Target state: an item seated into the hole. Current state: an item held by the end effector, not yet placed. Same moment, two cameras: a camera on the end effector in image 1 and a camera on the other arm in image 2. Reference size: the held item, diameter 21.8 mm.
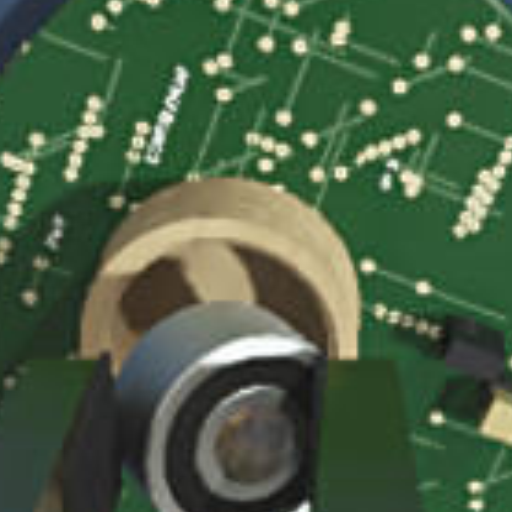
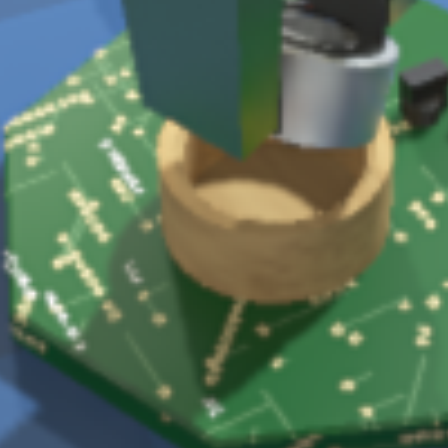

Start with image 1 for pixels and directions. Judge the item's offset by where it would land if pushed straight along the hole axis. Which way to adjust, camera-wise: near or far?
Near.

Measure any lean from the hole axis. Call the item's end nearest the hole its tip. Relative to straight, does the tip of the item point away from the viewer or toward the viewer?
away

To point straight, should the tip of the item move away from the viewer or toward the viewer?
toward

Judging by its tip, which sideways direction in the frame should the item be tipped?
Right

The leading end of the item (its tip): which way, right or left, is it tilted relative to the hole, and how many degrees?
Left, 27°
